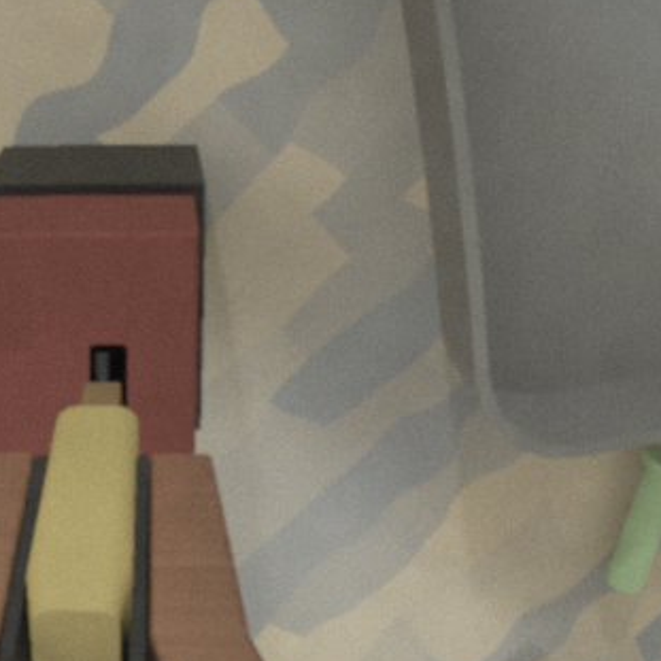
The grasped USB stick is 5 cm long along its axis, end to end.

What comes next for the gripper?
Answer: It's lined up and straight, so slide it straight in.

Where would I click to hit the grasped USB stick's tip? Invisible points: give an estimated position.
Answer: (103, 425)

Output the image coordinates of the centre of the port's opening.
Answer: (108, 388)

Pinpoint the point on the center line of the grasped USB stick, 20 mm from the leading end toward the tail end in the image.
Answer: (94, 503)

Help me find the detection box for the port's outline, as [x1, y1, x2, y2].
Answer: [88, 344, 128, 430]

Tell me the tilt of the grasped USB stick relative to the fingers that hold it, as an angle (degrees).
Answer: 3

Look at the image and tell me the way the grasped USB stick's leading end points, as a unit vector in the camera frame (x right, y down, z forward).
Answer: [0.03, -0.47, 0.88]

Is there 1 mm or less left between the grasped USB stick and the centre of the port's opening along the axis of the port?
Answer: No

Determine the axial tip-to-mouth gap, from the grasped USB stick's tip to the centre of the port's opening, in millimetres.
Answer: 12

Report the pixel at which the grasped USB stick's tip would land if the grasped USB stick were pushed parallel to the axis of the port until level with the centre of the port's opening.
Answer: (107, 388)
